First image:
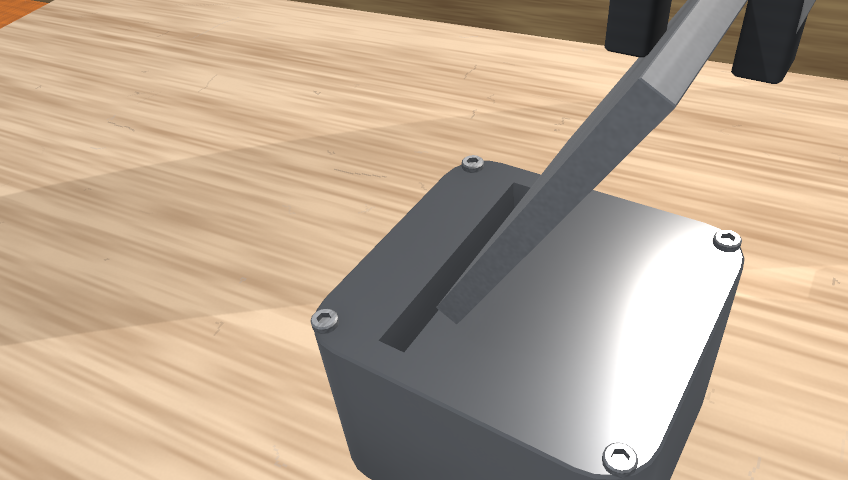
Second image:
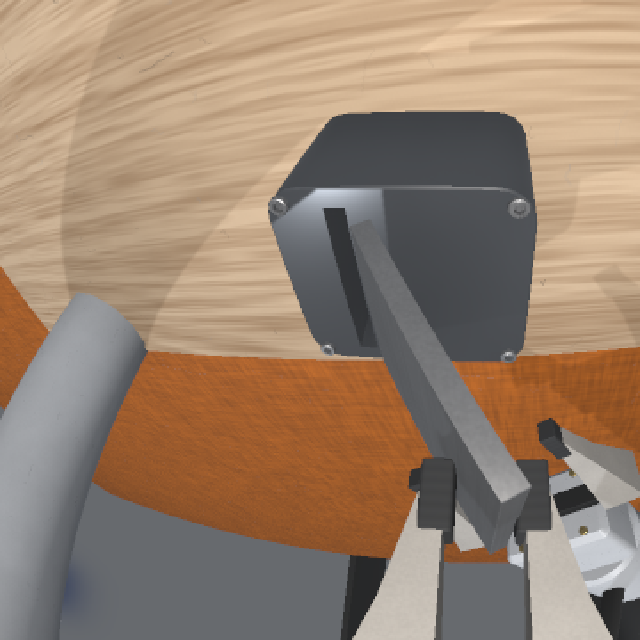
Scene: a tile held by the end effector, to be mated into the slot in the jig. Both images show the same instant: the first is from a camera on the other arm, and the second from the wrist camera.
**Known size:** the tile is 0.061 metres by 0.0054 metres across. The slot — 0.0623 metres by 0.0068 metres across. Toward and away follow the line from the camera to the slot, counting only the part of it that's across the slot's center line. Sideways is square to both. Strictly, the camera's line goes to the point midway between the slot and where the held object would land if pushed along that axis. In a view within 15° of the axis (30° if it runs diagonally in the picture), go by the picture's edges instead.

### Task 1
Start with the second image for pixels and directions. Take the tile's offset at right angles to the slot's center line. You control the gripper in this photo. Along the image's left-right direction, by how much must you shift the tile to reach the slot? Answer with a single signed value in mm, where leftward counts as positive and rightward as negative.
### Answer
+9 mm
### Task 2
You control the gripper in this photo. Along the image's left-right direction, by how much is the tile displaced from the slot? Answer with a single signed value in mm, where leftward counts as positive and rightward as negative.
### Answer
-9 mm
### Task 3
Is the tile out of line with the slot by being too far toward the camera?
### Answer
Yes
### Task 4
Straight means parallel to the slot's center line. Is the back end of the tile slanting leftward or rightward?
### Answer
It slants rightward.
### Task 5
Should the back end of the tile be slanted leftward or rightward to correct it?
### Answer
It should be slanted leftward.
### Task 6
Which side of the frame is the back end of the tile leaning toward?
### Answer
Right
